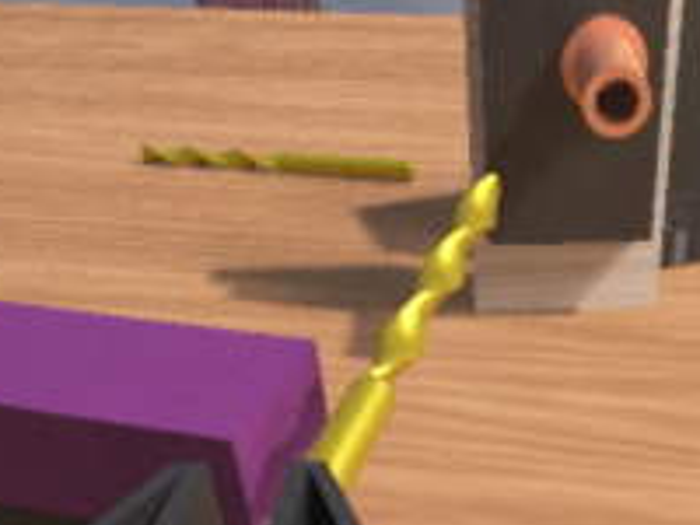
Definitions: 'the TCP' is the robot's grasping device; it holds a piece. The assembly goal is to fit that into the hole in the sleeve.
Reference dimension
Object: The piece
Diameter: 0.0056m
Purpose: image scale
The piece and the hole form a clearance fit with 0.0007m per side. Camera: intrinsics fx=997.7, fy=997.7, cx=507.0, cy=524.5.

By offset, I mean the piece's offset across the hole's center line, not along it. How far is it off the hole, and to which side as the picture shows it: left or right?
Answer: 20.4 mm to the left
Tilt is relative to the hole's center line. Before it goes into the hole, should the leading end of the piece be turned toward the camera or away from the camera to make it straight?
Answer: away
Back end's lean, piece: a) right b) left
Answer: b
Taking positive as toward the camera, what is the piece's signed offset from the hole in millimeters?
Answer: -1.2 mm
